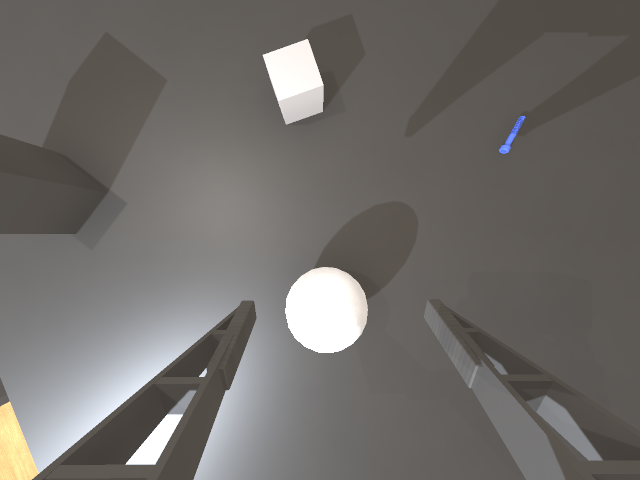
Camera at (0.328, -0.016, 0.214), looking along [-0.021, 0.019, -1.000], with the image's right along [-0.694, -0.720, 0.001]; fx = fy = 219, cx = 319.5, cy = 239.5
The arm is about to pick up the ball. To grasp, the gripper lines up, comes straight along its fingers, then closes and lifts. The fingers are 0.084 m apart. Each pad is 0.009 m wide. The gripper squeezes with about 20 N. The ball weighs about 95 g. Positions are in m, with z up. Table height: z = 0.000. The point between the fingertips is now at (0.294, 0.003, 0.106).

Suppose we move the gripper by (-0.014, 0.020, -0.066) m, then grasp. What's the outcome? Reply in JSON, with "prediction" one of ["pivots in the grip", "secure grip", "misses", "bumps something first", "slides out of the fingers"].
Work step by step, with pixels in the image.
Open fingertips: (274, 310) and (378, 309)
Their height above the table: 0.040 m
Way in: clear.
The fingers overlap it by 0.028 m from their tips.
Width at the pads: 0.065 m
Once gripped, the pads press on it about 10° from head-on.
Weight: about 95 g
Center of mass: (326, 307)
The pads can hold that.
Answer: {"prediction": "secure grip"}

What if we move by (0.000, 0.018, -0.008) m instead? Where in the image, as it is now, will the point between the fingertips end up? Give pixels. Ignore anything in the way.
(314, 327)

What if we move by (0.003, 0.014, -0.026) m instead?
(316, 305)
